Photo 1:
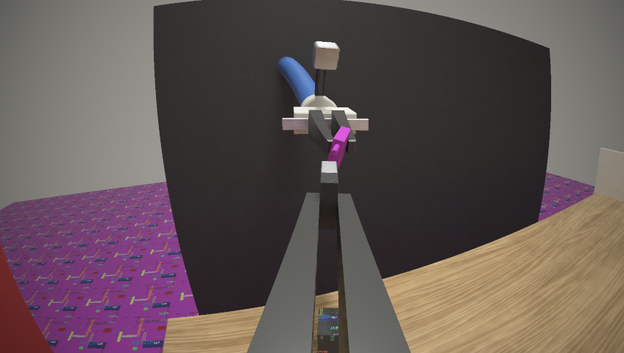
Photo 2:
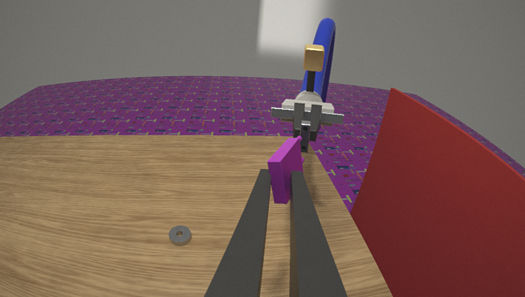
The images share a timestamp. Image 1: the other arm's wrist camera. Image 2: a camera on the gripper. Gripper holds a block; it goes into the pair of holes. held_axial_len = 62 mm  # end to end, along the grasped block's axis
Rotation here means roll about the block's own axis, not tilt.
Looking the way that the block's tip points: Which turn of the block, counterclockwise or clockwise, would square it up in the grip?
Clockwise
